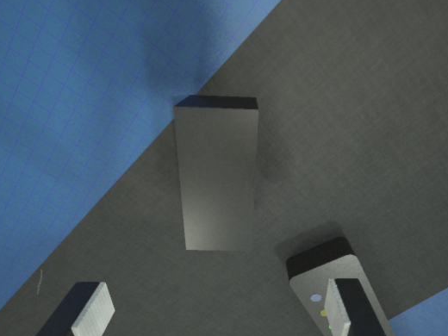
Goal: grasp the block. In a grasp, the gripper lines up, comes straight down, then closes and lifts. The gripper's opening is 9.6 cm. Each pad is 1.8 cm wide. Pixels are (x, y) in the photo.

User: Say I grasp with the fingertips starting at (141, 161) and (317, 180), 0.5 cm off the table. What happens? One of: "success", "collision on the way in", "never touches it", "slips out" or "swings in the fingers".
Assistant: success
